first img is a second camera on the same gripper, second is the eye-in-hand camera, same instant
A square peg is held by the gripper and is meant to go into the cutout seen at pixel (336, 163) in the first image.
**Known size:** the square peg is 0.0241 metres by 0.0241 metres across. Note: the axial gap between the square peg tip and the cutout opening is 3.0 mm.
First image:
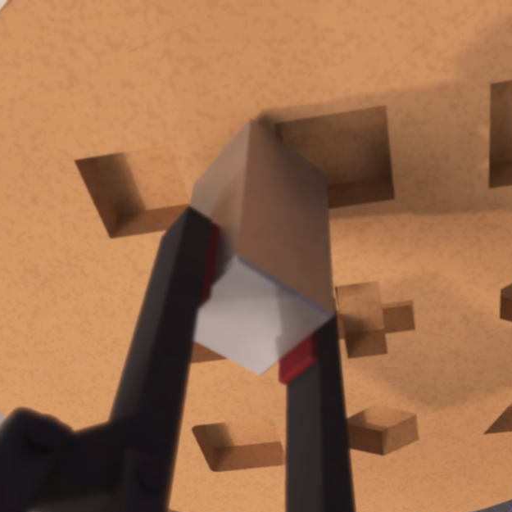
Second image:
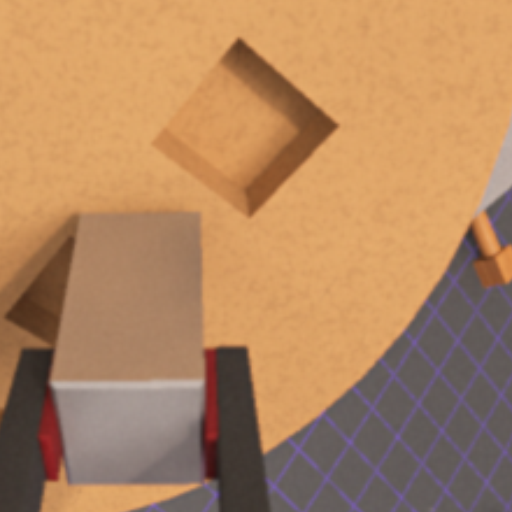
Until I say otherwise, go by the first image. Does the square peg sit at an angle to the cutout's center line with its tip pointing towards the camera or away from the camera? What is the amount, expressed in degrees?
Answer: Away, 0.1°

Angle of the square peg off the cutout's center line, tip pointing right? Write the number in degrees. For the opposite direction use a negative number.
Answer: 0.0

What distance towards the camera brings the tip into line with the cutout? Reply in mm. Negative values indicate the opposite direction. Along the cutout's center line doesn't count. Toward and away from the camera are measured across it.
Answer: 2.3

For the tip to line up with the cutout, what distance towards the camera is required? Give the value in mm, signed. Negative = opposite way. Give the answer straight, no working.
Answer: 2.3
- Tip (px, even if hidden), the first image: [259, 177]
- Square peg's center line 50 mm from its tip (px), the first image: [250, 313]
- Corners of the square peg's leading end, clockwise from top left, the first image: [251, 120], [322, 172], [267, 227], [198, 182]
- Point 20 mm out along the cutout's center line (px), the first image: [340, 208]
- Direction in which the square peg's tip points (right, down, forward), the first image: [0.00, -0.69, 0.72]
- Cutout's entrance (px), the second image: [87, 310]
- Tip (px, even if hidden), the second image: [144, 262]
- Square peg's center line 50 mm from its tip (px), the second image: [132, 427]
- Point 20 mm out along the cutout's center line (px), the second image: [78, 367]
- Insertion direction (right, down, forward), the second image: [0.00, -0.69, 0.72]
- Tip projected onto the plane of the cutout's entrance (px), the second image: [144, 254]
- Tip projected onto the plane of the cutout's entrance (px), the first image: [260, 171]

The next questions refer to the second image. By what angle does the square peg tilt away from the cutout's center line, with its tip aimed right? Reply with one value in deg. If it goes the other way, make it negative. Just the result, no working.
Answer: -0.1
